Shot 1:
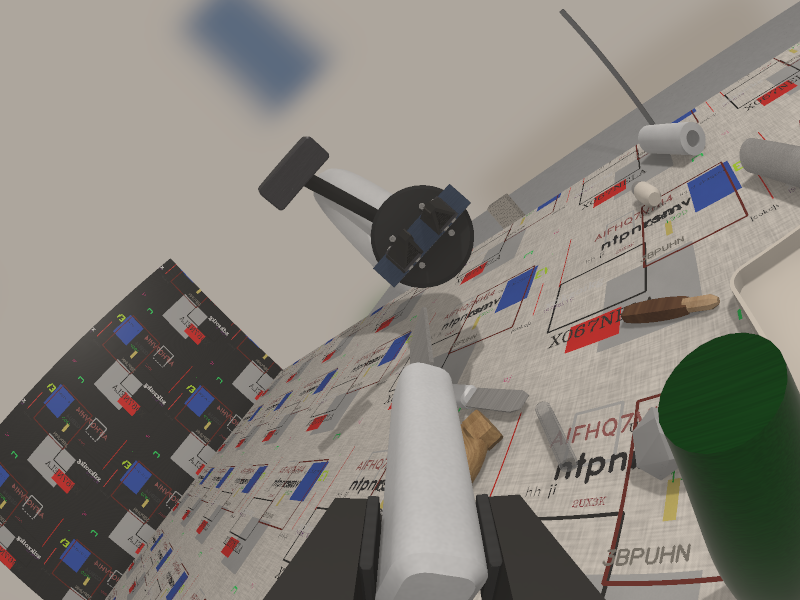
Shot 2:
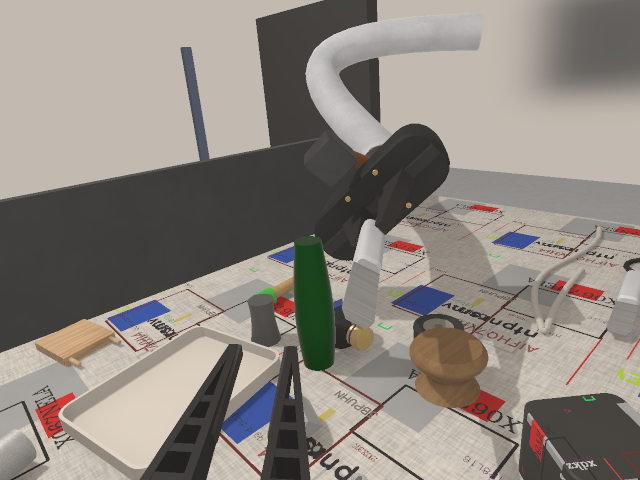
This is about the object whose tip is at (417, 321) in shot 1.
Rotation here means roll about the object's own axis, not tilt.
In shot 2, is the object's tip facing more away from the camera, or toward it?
Toward

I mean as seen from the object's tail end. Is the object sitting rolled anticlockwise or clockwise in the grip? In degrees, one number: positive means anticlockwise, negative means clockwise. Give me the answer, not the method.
-18
